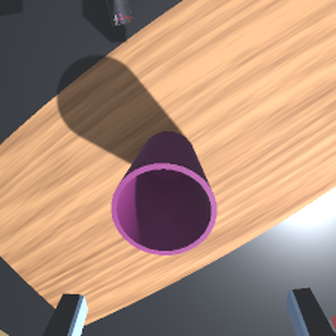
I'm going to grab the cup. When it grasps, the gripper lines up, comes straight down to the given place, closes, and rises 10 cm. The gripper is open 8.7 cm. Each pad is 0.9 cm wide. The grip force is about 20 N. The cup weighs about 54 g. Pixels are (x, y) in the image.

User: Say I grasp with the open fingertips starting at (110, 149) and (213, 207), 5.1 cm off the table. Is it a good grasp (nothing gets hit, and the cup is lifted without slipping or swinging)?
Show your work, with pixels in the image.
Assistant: Way in: clear.
The fingers overlap it by 4.5 cm from their tips.
Width at the pads: 6.1 cm
Once gripped, the pads press on it about 5° from head-on.
Weight: about 54 g
Center of mass: (166, 179), 0.1 cm horizontally from the middle of where it's gripped
The pads can hold that.
Answer: Yes
